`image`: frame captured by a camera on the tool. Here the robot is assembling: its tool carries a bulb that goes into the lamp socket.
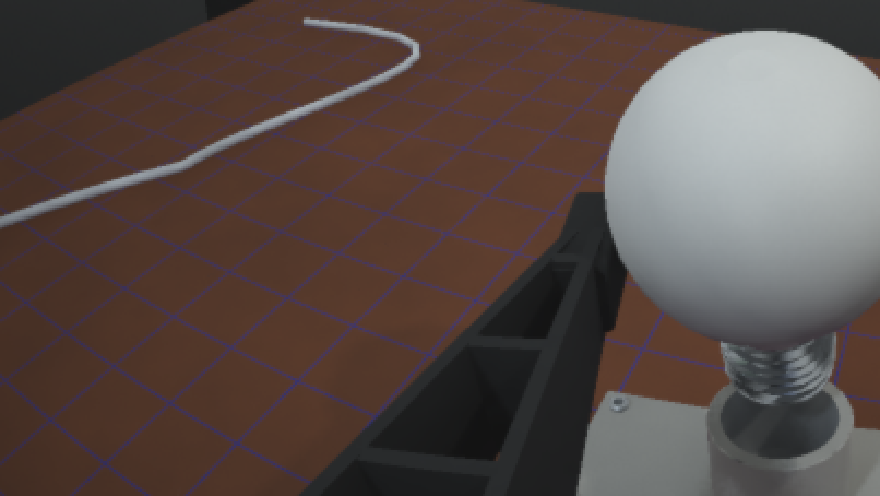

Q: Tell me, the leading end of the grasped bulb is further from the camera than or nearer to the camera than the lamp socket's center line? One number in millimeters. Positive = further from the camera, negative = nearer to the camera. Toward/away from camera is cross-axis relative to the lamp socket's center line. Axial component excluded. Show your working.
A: Leading end at (780, 361), lamp socket at (780, 416)
Gap along the axis ≈ 10.5 mm
Pushed straight in, it lands at (780, 393)
Its miss has a component of 22.3 px further from the camera
Scale that way ≈ 2.89 px/mm
Offset = 22.3 / 2.89 = 7.7 mm
Answer: +7.7
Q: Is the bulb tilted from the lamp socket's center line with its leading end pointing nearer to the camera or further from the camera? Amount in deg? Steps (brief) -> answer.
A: If it were straight, the bulb would be seen about 49° from end-on
It's seen about 32° from end-on
Its back end leans 49 - 32 = 17° nearer to the camera, so its leading end points further from the camera
Answer: 17° further
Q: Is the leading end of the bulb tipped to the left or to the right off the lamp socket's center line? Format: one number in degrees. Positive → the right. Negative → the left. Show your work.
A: Leading end at (780, 361)
50 mm back along its center line: (767, 222)
If it were straight, that would be at (778, 174)
The difference has a component of 11.3 px to the left
At about 5.15 px/mm, that's 11.3 / 5.15 = 2.2 mm
Its back end leans asin(2.2 / 50) = 3° that way, so its leading end points to the right
Answer: +3
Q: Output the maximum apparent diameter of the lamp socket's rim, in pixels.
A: 118
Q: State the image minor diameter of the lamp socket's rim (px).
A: 81
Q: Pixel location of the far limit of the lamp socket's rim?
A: (779, 377)
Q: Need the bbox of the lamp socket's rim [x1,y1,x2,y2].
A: [721, 377, 839, 458]
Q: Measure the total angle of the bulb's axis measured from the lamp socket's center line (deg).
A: 17
